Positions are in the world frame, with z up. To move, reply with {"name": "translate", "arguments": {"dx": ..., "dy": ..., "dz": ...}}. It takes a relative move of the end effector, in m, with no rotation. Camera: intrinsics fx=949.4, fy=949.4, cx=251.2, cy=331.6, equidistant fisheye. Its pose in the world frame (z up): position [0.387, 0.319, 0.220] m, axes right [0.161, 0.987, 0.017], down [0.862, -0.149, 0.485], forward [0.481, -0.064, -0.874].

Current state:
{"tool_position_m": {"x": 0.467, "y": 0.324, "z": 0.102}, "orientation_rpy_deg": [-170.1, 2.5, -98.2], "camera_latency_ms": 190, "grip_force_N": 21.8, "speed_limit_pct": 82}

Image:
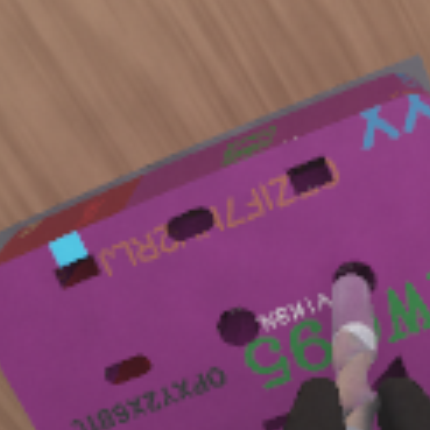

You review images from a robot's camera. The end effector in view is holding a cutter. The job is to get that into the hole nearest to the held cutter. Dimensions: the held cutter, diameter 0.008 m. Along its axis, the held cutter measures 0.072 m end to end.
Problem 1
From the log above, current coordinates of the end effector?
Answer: {"x": 0.467, "y": 0.324, "z": 0.102}
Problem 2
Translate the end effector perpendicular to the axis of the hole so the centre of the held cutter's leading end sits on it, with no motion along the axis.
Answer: {"name": "translate", "arguments": {"dx": 0.000, "dy": 0.001, "dz": 0.000}}
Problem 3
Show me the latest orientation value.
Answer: [-170.1, 2.5, -98.2]
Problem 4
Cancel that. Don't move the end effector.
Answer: {"name": "translate", "arguments": {"dx": 0.000, "dy": 0.000, "dz": 0.000}}
